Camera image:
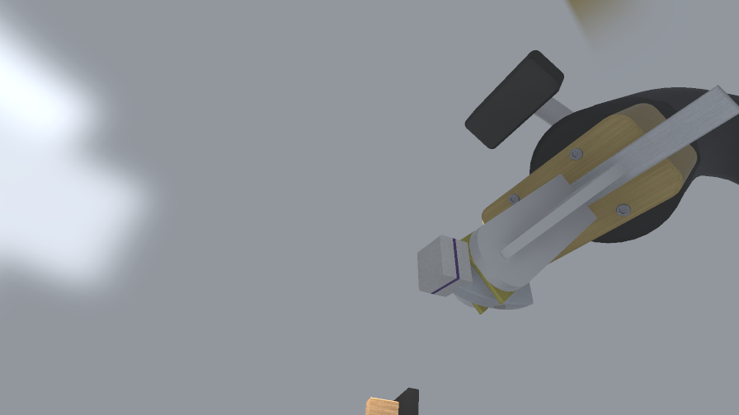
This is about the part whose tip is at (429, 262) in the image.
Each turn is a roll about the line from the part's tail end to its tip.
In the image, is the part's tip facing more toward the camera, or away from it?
Toward

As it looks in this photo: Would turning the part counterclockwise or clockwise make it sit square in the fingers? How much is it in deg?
Counterclockwise, 4°
